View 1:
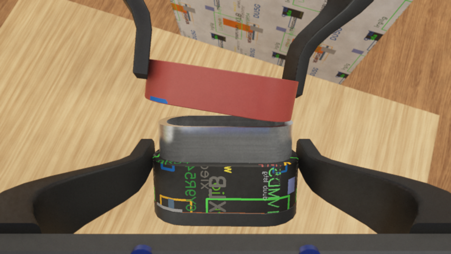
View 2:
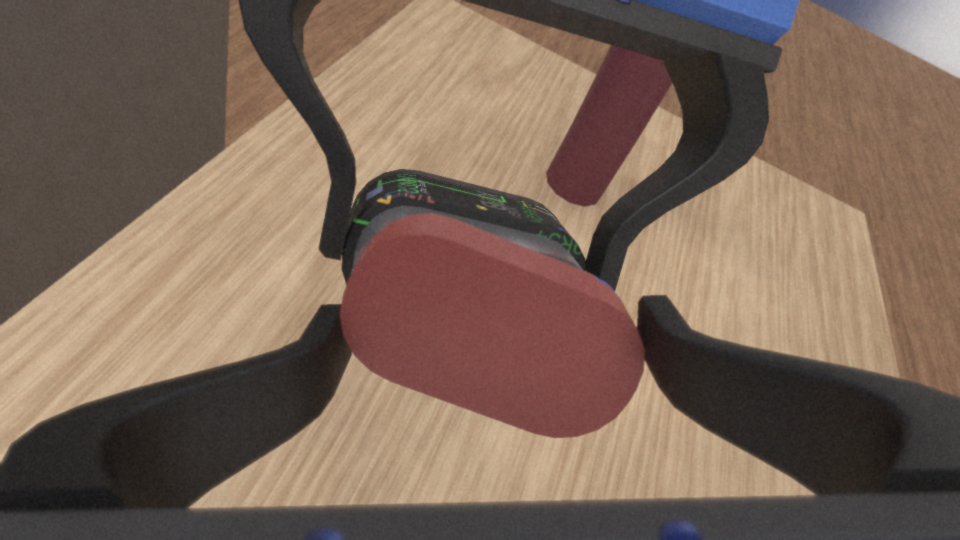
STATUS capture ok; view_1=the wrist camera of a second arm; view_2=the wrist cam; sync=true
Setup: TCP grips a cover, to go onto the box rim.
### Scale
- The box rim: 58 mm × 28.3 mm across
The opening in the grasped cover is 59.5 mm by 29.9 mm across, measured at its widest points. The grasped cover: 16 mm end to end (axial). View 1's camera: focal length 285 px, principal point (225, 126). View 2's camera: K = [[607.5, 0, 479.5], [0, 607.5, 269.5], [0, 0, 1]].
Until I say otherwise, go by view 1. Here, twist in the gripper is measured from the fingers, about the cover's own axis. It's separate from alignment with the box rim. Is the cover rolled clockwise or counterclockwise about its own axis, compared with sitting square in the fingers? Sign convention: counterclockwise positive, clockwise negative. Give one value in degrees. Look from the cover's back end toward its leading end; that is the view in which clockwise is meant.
-25

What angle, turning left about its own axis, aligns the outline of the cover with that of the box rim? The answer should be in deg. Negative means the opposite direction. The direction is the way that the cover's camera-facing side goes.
-7

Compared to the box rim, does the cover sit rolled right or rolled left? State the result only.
left
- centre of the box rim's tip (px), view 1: (225, 120)
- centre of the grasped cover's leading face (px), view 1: (217, 107)
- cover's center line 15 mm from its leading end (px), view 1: (222, 72)
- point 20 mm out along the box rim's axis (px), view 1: (225, 74)
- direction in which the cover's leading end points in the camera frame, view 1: [-0.15, 0.97, 0.20]
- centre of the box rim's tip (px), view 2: (475, 296)
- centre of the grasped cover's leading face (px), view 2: (493, 310)
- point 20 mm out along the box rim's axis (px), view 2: (488, 337)
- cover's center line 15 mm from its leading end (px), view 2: (494, 340)
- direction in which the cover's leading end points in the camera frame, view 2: [0.01, -0.34, 0.94]
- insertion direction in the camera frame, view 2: [-0.13, -0.37, 0.92]
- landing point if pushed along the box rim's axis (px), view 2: (489, 299)
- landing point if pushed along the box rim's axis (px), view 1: (217, 120)

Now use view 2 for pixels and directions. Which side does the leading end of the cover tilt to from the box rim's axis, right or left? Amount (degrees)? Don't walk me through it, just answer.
right, 7 deg

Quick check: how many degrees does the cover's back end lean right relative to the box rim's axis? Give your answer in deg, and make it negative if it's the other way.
-7
